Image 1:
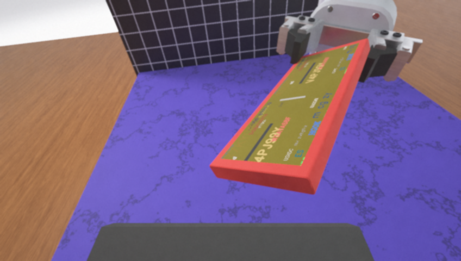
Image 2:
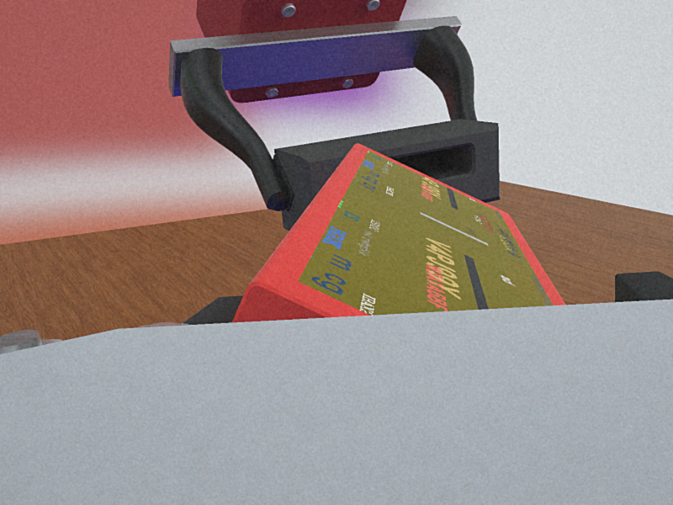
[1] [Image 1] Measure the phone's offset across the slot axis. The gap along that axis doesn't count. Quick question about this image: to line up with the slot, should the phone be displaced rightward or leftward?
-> It should be displaced leftward.

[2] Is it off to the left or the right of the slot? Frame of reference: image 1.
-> right

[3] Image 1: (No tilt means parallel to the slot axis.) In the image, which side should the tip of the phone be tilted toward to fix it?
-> Right

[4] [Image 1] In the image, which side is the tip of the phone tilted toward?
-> Left

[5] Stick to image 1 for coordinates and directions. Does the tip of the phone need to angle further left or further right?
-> Further right

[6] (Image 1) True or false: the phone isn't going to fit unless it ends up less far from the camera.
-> True

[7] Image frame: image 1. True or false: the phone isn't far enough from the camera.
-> False

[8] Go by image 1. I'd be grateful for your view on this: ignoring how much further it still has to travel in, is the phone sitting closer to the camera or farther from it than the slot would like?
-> farther
